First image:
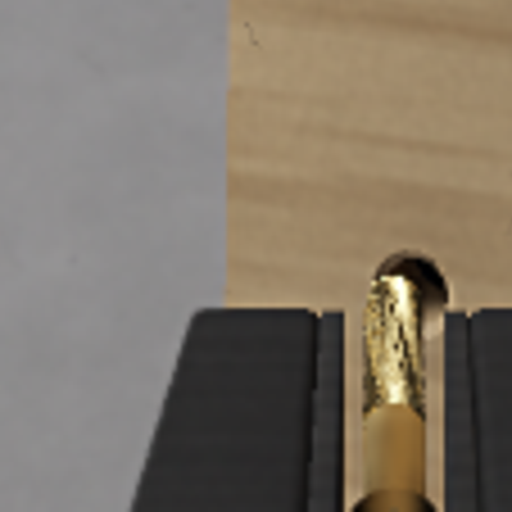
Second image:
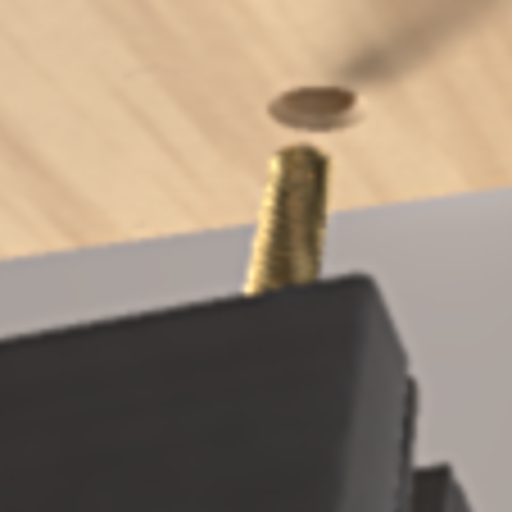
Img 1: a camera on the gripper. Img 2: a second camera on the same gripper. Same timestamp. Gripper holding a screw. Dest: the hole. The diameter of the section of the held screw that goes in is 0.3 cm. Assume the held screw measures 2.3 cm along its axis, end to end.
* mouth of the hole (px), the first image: (413, 295)
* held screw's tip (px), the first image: (394, 302)
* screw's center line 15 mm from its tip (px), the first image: (394, 462)
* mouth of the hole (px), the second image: (318, 109)
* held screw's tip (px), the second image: (302, 165)
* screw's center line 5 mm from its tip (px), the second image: (289, 246)
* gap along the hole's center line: 2.7 mm
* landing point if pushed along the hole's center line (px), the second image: (305, 112)
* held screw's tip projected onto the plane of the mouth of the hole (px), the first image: (411, 281)
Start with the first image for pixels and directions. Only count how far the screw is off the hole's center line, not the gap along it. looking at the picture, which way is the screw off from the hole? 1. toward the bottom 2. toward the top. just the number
2
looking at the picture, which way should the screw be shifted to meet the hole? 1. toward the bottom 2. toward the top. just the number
1
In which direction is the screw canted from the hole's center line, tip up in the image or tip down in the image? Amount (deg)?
up, 3°
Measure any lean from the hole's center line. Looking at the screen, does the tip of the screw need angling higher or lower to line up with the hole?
Lower
